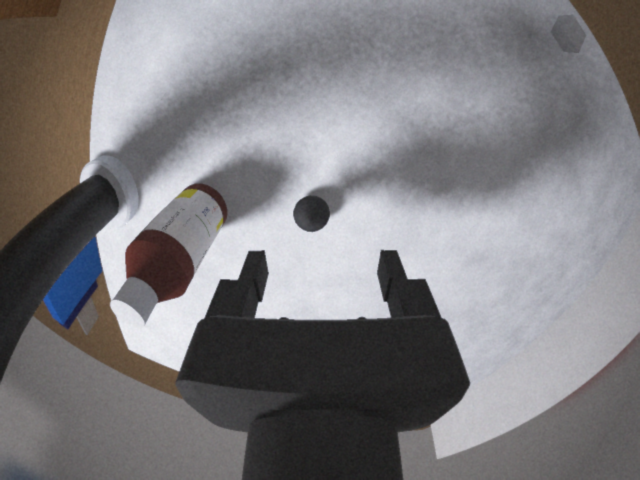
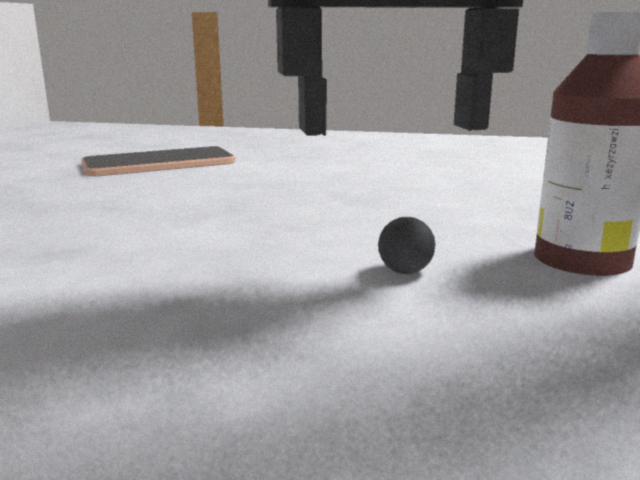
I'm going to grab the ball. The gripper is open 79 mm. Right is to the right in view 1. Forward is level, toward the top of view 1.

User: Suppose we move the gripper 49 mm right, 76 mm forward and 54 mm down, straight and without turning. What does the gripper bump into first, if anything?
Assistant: Nothing

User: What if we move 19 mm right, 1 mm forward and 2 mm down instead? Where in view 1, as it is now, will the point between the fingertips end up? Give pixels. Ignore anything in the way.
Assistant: [349, 259]

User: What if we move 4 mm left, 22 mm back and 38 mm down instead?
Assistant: [317, 253]

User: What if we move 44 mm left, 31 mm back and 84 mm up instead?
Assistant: [245, 391]

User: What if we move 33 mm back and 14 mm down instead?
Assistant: [322, 282]

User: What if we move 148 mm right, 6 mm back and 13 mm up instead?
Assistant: [503, 274]

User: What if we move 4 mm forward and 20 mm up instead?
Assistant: [322, 277]

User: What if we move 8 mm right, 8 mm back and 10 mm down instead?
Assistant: [333, 262]

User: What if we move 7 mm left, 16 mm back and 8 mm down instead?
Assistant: [312, 271]
